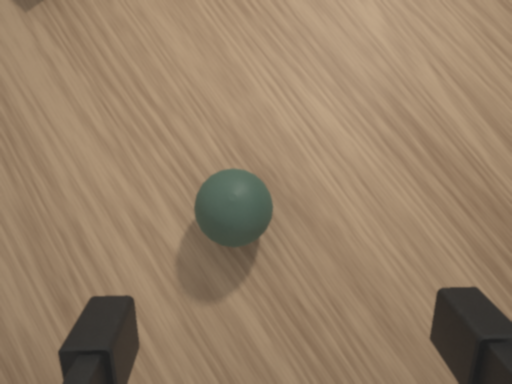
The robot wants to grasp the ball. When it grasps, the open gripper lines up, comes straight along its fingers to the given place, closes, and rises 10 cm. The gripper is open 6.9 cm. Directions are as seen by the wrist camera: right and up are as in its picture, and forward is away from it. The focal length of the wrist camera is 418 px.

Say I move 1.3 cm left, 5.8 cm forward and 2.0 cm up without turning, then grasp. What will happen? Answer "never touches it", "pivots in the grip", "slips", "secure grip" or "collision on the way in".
slips

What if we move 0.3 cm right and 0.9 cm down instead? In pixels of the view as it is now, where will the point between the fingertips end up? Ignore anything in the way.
(298, 357)
